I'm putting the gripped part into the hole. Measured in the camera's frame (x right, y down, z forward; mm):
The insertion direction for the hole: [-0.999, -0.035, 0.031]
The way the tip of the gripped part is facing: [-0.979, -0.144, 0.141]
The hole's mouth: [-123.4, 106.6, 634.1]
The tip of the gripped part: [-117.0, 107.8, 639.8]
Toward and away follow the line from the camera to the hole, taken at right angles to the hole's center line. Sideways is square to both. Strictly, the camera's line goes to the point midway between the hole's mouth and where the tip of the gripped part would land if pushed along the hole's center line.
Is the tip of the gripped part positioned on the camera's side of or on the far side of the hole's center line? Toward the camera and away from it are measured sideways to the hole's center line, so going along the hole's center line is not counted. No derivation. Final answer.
Far side
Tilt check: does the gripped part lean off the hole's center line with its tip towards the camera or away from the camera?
Away
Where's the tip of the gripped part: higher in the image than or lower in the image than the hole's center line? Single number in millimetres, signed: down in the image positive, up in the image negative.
-0.1
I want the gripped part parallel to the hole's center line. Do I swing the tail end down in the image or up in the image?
Up
